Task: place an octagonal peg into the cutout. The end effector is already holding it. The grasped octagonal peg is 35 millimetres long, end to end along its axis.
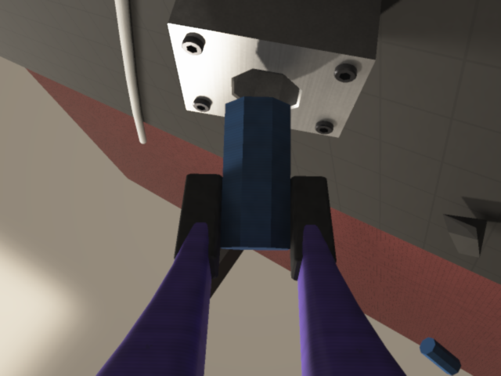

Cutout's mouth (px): x=265, y=92
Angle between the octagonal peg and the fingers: 27°
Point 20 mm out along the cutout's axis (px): x=252, y=157
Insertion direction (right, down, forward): [0.18, -0.91, 0.36]
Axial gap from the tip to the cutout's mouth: 9.3 mm
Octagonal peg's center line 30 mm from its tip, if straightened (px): x=233, y=221
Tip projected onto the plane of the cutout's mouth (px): x=264, y=79
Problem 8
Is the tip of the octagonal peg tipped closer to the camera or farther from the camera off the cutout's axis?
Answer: Closer
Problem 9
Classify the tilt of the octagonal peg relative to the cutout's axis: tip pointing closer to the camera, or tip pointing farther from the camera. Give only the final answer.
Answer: Closer
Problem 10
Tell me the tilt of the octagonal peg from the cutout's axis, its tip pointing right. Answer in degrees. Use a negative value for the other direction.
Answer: -10
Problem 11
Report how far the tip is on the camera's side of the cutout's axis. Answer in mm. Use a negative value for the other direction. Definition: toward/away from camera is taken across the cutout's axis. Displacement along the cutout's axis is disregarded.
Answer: 5.9
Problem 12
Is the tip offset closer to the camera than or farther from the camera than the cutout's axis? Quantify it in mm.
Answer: Closer, 5.9 mm
